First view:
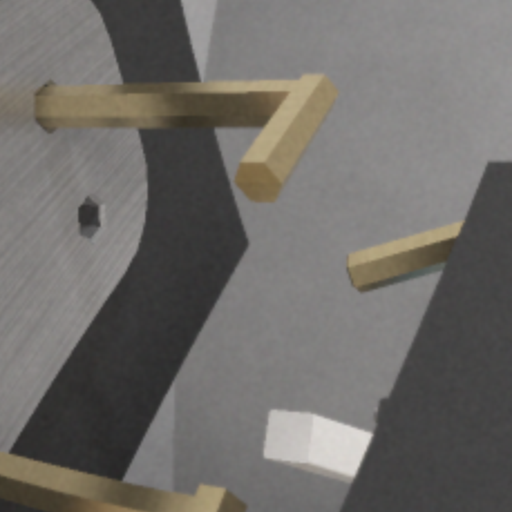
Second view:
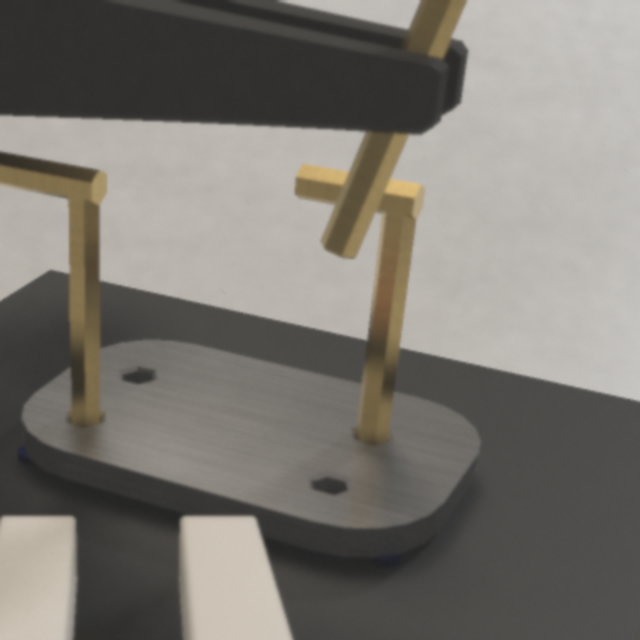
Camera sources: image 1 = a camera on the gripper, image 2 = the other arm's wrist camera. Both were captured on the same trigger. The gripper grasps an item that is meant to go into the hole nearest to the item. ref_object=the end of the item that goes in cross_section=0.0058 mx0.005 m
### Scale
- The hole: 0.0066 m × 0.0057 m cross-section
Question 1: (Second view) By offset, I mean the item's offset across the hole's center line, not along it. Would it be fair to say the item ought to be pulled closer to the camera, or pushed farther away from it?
pushed

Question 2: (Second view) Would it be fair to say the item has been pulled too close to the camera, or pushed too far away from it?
pulled

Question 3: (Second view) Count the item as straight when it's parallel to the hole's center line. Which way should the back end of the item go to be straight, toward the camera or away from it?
Toward the camera, by 5.5°.

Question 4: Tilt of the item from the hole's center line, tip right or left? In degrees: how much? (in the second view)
17.2° left

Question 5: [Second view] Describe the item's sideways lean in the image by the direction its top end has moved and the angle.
Right, 17.2°

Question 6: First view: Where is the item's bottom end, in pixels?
x=352, y=274

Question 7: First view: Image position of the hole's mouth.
x=92, y=218

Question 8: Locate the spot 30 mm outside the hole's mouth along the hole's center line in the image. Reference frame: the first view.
x=261, y=227

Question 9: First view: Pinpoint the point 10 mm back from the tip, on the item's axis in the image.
x=419, y=255

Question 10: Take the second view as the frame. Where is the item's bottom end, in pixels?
x=337, y=251

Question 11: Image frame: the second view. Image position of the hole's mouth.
x=330, y=482

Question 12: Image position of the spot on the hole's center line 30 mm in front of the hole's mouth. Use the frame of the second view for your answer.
x=348, y=311

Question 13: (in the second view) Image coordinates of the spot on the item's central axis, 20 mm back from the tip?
x=394, y=115

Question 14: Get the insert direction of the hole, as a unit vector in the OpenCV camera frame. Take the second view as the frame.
[-0.01, 0.83, 0.56]

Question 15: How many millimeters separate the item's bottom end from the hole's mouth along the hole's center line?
42.0 mm

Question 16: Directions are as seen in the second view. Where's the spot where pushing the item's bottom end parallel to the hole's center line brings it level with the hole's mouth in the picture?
x=311, y=503

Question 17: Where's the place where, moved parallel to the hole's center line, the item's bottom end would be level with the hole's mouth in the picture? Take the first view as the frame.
x=108, y=258
